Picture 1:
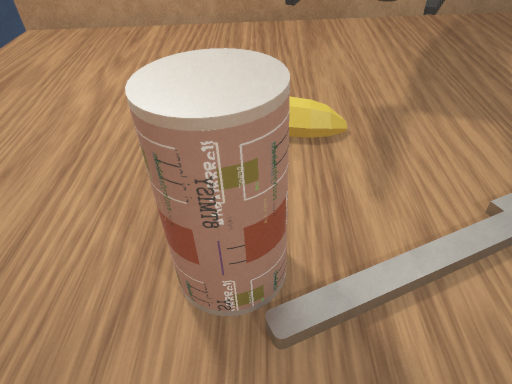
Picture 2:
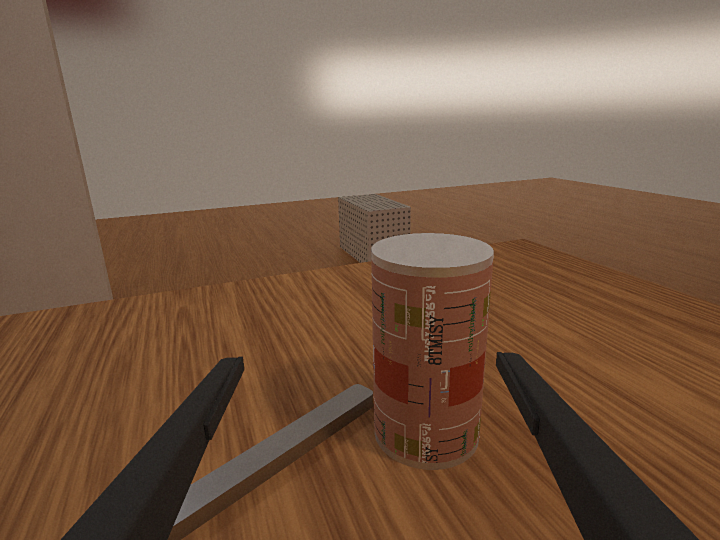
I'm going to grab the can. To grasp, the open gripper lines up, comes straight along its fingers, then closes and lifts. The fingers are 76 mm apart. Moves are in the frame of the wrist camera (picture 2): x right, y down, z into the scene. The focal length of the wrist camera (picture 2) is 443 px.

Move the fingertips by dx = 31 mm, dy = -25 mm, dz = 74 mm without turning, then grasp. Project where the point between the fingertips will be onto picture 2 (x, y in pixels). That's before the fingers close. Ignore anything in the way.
(432, 275)

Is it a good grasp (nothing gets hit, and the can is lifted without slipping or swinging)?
No.
